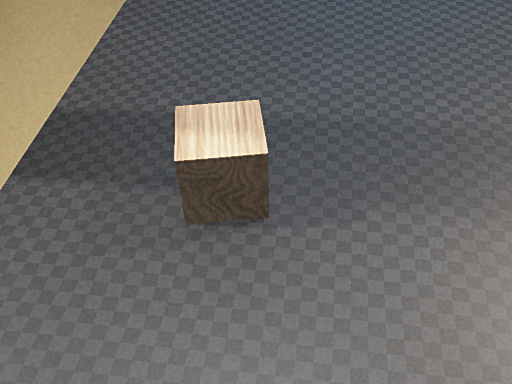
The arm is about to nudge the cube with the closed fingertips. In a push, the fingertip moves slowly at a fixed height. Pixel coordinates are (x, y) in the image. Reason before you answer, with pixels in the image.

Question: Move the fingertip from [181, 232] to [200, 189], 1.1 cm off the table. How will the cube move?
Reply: Center of mass: [222, 161]
Looking along the push, its line passes 1.2 cm left of the center of mass.
Pushing on the left turns it clockwise.
Answer: It slides, and turns clockwise by about 30° (seen from above).
